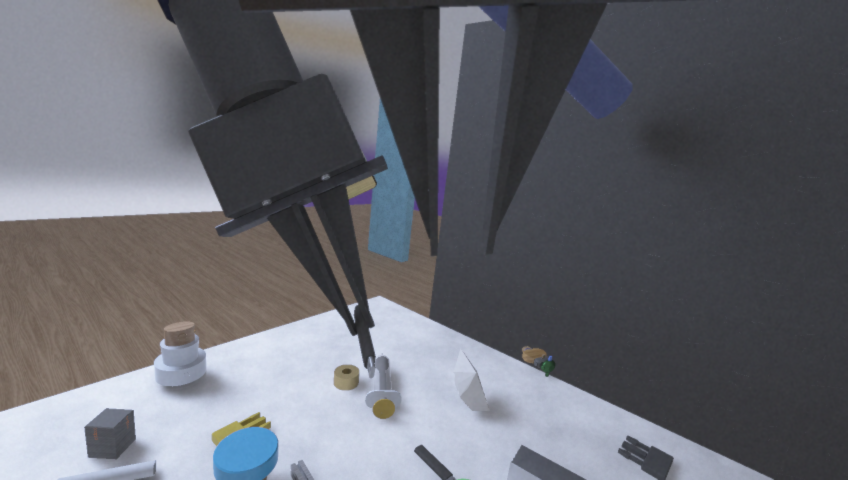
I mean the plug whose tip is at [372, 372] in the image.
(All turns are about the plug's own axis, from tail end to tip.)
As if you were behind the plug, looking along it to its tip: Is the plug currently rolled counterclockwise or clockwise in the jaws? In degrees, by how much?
Counterclockwise, 30°
